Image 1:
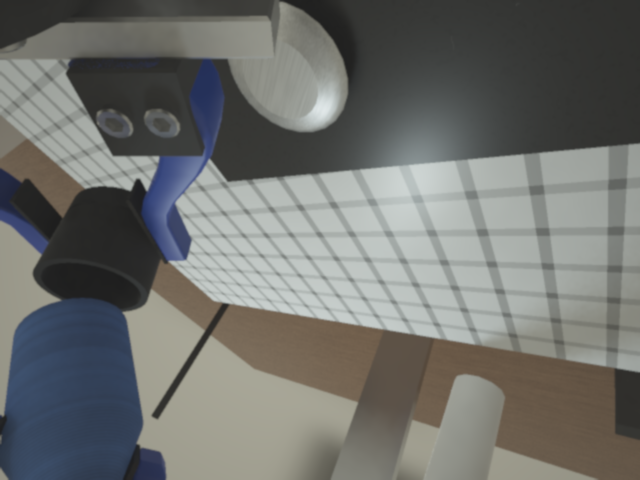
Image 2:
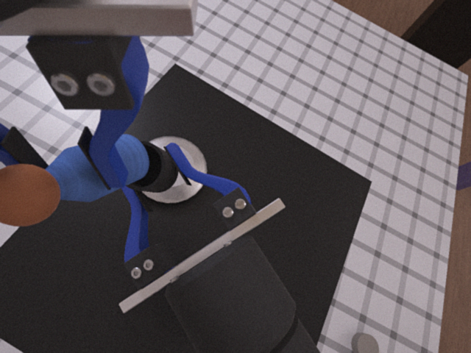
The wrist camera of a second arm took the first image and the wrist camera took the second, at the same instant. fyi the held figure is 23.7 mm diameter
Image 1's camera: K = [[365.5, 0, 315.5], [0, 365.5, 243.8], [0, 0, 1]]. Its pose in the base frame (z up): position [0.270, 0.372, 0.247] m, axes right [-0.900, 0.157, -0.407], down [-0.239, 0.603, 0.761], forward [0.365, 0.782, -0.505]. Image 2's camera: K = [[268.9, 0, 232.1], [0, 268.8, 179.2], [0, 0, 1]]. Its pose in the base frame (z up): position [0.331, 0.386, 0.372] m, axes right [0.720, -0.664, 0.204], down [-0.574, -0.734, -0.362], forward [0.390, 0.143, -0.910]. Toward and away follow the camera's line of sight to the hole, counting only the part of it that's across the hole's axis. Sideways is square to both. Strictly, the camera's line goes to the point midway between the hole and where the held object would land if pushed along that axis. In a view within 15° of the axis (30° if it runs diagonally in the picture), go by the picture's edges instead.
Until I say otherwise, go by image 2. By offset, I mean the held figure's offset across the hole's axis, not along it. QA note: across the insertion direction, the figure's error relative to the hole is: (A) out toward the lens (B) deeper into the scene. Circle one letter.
B
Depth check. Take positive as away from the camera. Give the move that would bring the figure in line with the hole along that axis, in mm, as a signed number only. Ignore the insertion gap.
-0.9
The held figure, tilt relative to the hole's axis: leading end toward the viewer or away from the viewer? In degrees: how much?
toward, 9°
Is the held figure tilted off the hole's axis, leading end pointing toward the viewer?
yes
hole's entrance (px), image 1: [93, 288]
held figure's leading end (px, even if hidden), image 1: [74, 332]
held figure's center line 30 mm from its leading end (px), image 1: [77, 445]
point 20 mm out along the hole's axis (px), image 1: [60, 363]
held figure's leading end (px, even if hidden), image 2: [130, 157]
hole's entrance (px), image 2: [140, 165]
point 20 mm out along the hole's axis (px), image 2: [121, 159]
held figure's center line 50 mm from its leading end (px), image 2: [26, 193]
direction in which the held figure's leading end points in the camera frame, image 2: [0.39, -0.32, 0.86]
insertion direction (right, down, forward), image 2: [0.11, 0.10, 0.99]
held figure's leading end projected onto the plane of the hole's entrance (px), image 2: [140, 161]
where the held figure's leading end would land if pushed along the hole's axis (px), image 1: [91, 292]
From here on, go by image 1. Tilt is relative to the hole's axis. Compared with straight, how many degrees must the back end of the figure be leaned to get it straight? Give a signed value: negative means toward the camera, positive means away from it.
+26°
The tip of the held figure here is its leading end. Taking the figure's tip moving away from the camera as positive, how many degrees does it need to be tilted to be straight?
-26°
